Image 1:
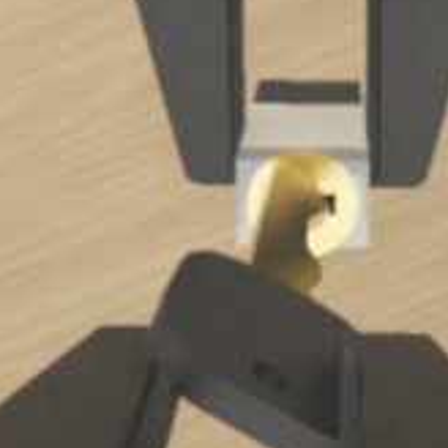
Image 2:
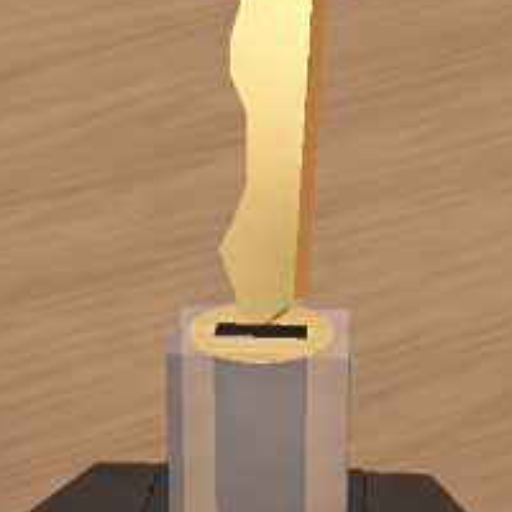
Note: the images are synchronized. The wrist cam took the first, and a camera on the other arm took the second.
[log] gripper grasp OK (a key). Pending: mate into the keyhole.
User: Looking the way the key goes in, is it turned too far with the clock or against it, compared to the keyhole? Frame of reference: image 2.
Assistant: With it

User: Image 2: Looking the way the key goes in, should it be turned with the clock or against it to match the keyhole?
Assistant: Against it

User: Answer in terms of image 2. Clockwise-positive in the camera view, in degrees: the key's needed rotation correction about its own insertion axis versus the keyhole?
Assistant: -29°

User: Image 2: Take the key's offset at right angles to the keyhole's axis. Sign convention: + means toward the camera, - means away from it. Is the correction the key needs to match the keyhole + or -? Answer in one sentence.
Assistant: The correction is -.

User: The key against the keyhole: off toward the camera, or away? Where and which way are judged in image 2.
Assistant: toward the camera

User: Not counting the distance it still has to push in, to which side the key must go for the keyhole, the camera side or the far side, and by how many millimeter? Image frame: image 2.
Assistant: To the far side, 4 mm.

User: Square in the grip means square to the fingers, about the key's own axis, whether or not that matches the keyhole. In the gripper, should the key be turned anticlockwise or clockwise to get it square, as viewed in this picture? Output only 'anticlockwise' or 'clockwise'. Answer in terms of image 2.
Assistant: anticlockwise

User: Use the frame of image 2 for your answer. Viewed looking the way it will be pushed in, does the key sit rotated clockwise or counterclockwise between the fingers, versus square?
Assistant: clockwise

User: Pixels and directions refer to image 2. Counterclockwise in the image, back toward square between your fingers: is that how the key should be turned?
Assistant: Yes

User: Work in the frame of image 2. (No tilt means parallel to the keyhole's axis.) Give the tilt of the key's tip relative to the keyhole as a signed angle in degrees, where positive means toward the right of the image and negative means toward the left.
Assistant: -3°

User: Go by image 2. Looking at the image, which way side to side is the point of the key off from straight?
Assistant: Left

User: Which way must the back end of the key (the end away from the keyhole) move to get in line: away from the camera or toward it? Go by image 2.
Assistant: Toward it
